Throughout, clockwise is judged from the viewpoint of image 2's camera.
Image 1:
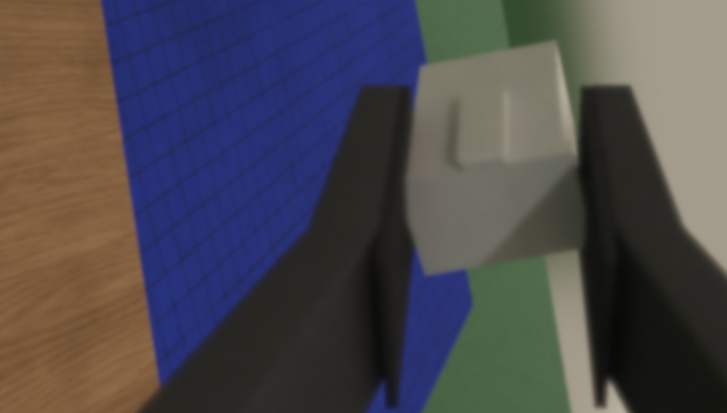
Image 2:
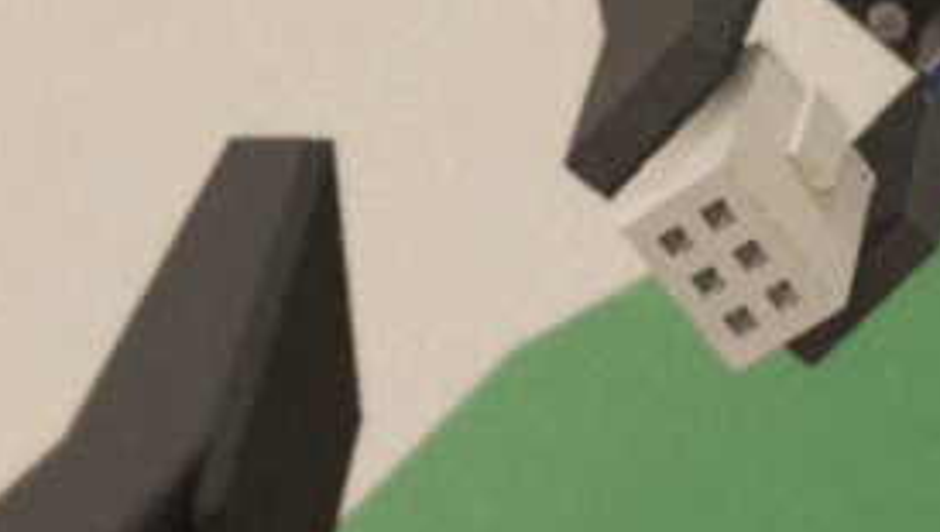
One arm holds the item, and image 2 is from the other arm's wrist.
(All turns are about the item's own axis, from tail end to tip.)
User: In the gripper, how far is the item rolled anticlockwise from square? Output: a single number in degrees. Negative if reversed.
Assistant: -12

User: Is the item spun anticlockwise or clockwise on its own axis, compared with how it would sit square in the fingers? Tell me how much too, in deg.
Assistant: Clockwise, 12°
